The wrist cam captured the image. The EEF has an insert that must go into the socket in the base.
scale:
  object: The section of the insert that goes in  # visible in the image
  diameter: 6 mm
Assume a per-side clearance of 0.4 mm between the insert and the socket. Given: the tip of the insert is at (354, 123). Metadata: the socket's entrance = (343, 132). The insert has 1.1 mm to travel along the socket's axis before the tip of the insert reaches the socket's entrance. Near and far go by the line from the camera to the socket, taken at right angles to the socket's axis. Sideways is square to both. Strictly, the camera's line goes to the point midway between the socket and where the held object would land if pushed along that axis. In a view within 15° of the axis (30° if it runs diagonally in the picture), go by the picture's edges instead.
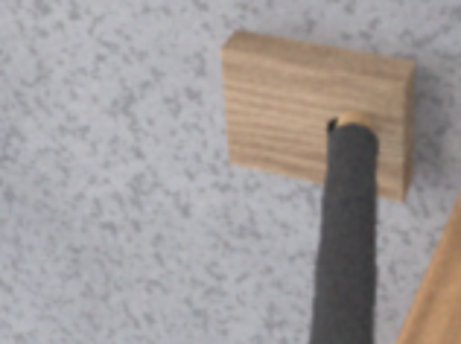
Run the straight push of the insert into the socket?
No. Tilt the insert's back end 14° left and 7° farther from the camera, pivoting on its leading end. Move the insert 1.0 mm left and 4.2 mm farther from the camera. Then slide it straight in.
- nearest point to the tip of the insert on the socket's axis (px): (341, 136)
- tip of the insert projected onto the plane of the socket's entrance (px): (355, 119)
